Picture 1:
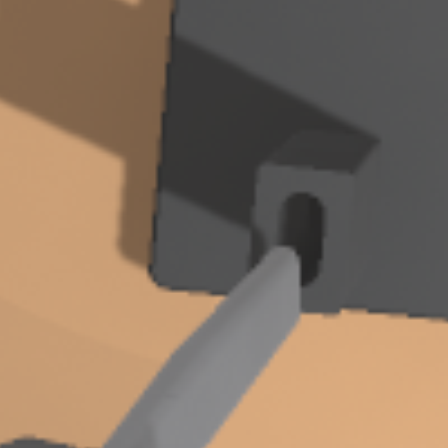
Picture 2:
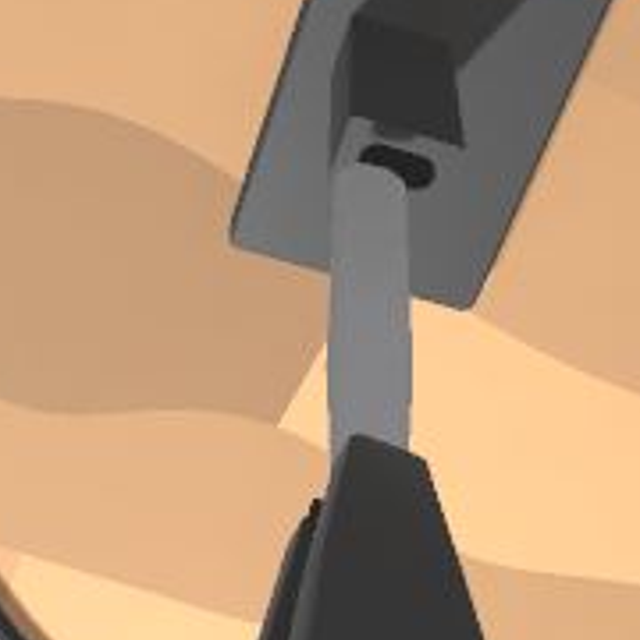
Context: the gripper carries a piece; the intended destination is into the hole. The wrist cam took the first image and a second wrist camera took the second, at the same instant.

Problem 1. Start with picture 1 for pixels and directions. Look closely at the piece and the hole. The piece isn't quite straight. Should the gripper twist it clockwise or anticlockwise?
clockwise

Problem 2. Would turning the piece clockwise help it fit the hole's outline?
Yes.

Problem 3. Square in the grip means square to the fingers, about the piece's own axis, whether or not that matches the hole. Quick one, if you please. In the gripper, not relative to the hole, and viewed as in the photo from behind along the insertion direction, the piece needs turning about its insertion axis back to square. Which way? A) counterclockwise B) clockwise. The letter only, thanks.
B

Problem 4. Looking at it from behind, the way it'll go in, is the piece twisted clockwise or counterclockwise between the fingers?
counterclockwise

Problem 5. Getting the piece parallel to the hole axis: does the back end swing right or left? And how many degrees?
right, 2°

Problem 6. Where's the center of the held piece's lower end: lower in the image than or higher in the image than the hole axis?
lower

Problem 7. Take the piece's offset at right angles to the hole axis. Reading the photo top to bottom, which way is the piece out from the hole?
Toward the bottom

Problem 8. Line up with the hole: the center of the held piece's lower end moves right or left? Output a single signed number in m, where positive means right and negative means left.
0.0007

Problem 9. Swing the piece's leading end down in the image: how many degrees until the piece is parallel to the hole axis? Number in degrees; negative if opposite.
1
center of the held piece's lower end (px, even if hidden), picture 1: (289, 280)
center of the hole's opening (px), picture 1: (299, 240)
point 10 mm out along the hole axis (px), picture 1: (289, 254)
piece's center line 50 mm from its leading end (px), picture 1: (198, 389)
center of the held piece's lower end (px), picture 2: (370, 172)
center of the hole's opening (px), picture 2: (396, 167)
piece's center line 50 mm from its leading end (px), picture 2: (369, 354)
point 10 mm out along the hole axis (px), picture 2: (398, 199)
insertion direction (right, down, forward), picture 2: [0.00, -0.54, 0.84]
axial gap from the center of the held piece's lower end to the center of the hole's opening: 0.0048 m
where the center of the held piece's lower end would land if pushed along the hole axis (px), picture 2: (370, 157)
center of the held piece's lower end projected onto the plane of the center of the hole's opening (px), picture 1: (294, 273)
